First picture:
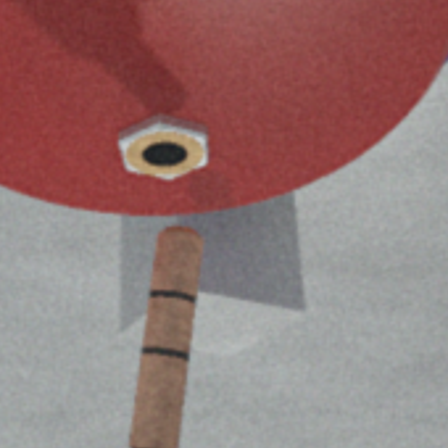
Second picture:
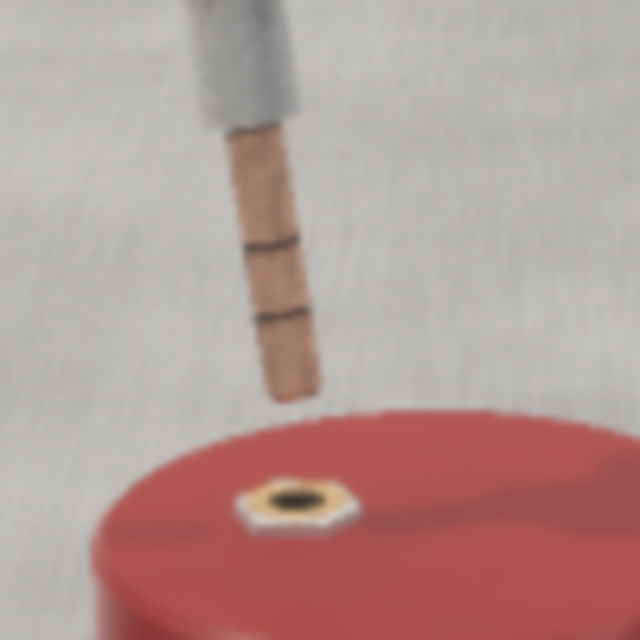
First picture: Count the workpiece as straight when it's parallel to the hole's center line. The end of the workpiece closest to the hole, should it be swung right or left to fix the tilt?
It should be swung left.
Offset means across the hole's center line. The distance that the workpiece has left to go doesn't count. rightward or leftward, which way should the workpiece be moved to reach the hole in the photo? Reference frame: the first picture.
leftward
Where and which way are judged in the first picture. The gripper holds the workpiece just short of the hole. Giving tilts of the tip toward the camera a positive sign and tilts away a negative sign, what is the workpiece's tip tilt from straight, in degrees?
+10°
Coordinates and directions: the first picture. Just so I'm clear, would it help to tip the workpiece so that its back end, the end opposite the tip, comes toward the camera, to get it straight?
Yes
